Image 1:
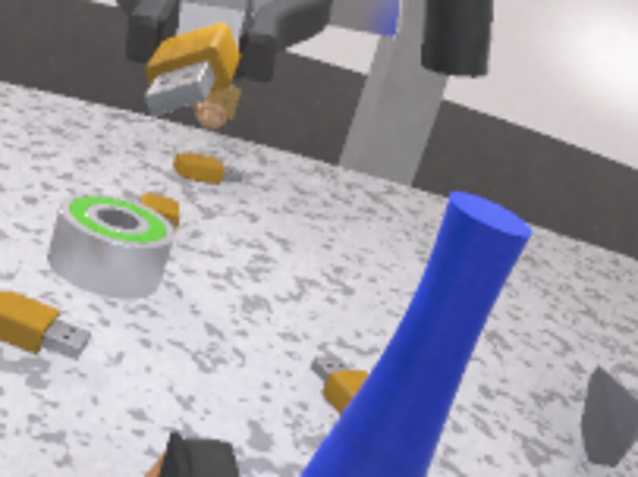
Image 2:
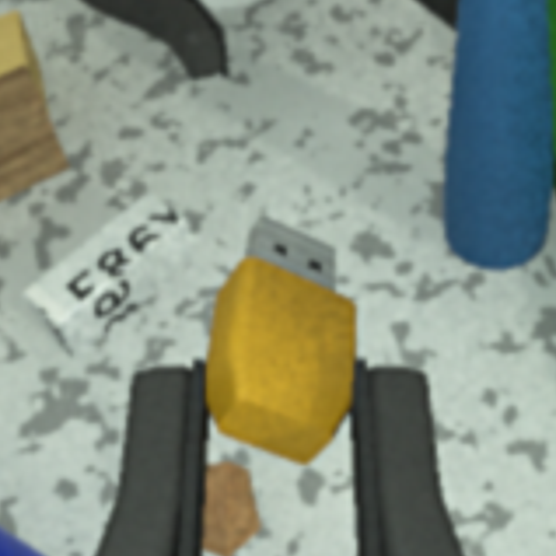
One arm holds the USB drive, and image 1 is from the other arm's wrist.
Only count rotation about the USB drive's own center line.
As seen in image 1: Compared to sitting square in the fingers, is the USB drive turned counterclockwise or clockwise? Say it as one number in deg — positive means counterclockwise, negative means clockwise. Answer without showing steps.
28

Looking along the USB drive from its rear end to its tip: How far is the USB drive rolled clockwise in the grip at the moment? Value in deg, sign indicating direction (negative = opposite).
28

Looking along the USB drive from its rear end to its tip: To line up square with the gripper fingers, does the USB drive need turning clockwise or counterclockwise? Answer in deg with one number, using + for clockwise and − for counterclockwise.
-28

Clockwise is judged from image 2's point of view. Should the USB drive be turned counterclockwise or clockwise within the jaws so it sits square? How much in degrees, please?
Counterclockwise, 28°
